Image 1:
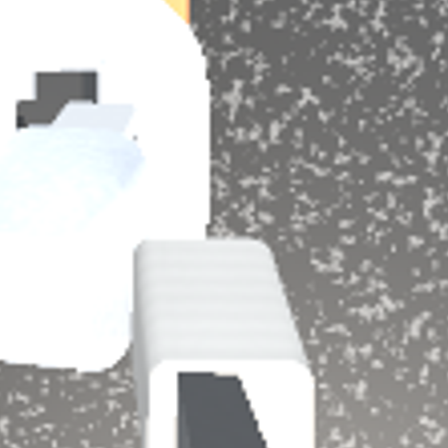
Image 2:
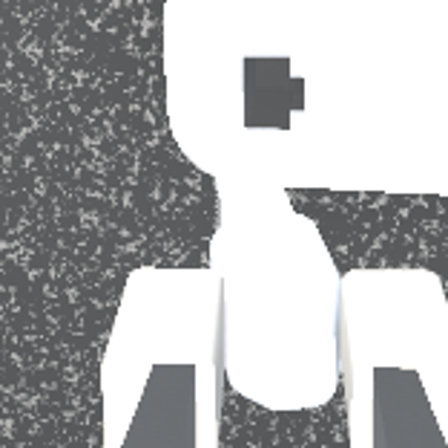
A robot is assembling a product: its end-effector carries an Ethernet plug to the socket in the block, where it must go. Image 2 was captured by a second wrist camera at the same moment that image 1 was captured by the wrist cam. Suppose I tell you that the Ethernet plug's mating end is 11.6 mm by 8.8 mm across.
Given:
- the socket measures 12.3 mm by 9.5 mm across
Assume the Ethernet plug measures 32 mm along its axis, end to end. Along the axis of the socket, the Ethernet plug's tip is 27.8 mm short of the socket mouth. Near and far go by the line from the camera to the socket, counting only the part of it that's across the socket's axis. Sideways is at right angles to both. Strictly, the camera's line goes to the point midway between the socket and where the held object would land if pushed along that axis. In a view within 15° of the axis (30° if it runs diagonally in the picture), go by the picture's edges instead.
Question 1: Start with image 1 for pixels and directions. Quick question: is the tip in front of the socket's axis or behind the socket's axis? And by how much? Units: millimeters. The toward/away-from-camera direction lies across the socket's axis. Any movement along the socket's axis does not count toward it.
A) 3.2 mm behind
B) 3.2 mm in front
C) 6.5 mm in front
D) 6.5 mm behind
B
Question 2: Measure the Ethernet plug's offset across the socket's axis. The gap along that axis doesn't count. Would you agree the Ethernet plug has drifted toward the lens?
Yes
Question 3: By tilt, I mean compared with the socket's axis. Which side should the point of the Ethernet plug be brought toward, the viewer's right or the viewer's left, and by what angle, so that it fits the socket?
The viewer's left, 17°
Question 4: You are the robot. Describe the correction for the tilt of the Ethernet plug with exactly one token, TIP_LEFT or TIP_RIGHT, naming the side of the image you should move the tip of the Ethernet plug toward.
TIP_LEFT
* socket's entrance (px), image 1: (67, 124)
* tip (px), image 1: (105, 163)
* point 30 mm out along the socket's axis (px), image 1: (108, 208)
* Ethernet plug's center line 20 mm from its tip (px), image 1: (62, 238)
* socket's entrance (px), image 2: (266, 92)
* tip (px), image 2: (241, 207)
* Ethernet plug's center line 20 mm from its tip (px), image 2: (273, 297)
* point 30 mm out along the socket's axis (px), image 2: (239, 192)
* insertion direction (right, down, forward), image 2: [0.17, -0.33, 0.93]
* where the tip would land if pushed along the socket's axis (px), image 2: (266, 113)
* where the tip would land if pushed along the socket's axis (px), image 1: (68, 93)
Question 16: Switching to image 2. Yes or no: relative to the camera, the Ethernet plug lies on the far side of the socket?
Yes
